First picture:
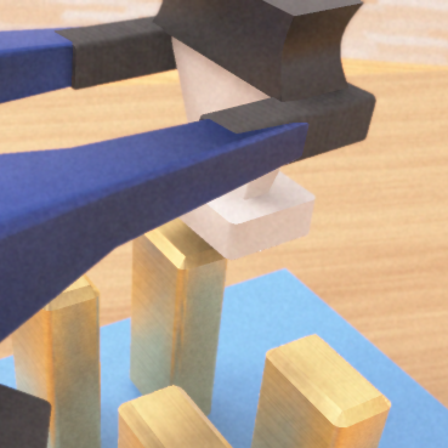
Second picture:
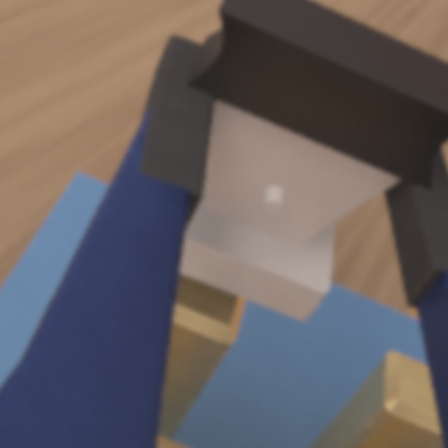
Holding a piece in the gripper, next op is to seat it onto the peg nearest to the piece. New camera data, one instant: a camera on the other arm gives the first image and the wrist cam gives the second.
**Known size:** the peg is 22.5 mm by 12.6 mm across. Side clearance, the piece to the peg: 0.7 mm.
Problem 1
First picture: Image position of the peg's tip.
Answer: [180, 229]

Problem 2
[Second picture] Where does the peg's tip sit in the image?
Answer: [187, 285]

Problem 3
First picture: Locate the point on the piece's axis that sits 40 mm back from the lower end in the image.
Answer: [246, 20]

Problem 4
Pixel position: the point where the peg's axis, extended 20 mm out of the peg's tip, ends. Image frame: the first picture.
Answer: [185, 145]

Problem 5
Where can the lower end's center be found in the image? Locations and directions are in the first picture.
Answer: [227, 212]

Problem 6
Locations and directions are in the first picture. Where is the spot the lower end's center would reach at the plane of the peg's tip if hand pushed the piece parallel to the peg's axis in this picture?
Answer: [224, 233]

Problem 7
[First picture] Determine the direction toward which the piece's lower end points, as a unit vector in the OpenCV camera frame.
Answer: [-0.04, 0.76, 0.65]

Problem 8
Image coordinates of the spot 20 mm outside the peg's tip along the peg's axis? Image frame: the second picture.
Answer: [228, 210]

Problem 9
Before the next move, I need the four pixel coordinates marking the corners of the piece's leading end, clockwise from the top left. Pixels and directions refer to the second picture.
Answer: [174, 174], [319, 233], [307, 324], [140, 258]

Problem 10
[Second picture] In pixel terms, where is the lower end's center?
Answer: [237, 245]

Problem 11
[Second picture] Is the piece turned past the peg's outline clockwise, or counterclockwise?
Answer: counterclockwise

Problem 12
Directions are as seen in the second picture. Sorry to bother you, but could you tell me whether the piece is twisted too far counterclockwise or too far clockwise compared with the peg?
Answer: Counterclockwise

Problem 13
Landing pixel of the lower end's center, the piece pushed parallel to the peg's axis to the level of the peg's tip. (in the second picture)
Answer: [227, 263]

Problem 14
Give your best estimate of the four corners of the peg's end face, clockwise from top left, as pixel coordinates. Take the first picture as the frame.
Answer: [141, 214], [175, 205], [220, 246], [185, 256]

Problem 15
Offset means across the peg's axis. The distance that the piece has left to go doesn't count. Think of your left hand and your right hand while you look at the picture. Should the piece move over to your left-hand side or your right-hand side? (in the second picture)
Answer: It should move over to the left-hand side.

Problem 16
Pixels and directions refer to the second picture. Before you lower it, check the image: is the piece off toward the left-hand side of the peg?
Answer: No

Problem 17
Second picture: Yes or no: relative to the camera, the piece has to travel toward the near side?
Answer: Yes

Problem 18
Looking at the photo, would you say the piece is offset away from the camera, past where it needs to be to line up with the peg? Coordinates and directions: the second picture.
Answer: Yes

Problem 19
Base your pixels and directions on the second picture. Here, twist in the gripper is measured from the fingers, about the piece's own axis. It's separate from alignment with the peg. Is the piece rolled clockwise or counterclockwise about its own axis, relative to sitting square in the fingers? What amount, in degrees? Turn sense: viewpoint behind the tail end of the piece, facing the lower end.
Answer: Clockwise, 7.6°

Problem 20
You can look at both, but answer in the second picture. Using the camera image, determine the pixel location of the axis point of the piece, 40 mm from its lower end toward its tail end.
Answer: [331, 84]

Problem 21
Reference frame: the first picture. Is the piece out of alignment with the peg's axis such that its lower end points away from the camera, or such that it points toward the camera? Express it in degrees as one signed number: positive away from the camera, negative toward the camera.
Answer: 0.1
